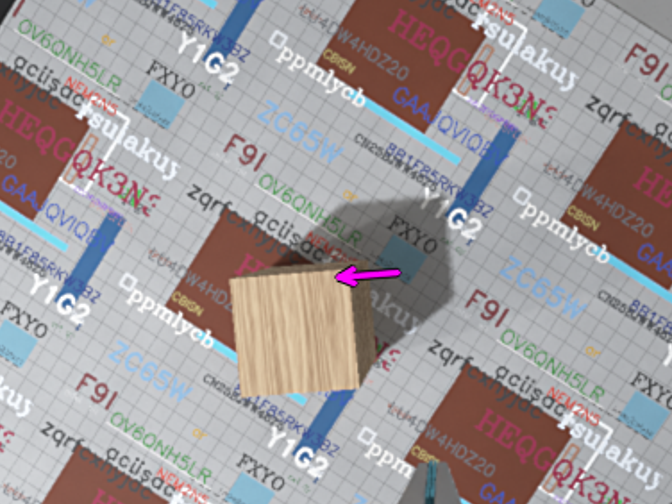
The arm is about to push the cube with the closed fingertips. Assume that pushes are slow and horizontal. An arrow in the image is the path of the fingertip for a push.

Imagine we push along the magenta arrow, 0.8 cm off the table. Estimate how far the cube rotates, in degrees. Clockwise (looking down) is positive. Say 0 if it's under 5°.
-25
